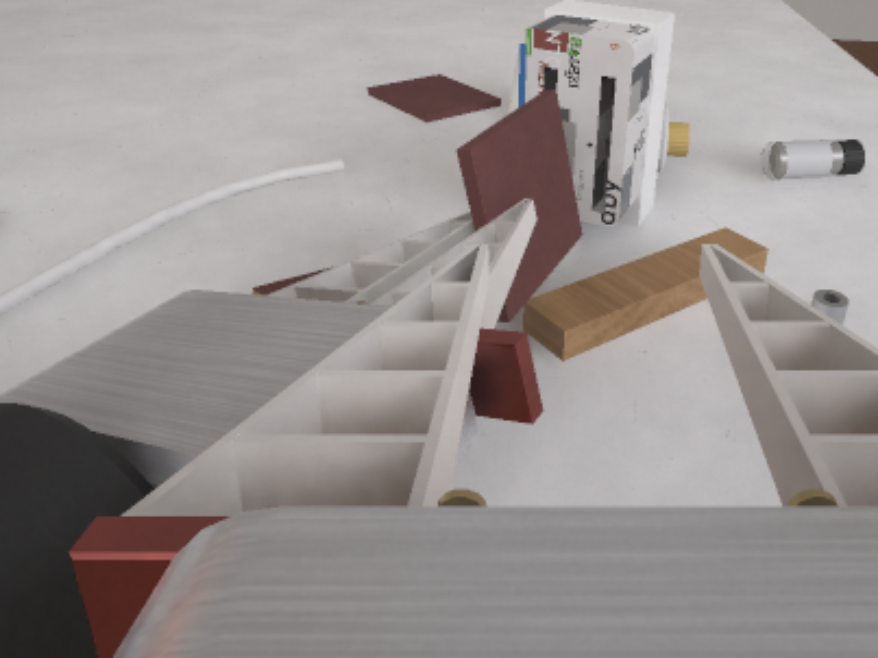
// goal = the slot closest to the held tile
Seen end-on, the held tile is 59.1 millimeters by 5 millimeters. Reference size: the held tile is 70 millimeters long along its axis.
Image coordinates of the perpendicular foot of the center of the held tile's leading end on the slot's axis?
(577, 173)
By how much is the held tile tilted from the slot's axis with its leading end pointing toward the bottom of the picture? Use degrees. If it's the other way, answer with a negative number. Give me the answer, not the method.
0
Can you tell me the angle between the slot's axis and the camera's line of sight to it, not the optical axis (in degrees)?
26
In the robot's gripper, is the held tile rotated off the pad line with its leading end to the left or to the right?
left
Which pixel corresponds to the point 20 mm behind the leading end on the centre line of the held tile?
(544, 183)
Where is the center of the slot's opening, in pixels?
(603, 147)
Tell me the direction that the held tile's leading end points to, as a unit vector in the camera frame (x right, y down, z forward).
[0.36, -0.40, 0.84]
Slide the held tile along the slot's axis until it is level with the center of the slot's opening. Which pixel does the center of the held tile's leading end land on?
(590, 139)
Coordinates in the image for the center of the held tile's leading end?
(564, 164)
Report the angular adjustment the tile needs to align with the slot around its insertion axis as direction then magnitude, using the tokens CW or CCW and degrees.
CW 14
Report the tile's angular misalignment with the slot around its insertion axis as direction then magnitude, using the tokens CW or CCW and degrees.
CCW 14
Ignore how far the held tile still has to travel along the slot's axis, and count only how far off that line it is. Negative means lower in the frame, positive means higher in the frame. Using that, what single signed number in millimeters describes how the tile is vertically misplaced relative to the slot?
+2.6 mm
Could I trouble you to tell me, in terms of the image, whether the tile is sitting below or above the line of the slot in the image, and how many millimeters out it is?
Above, 2.6 mm
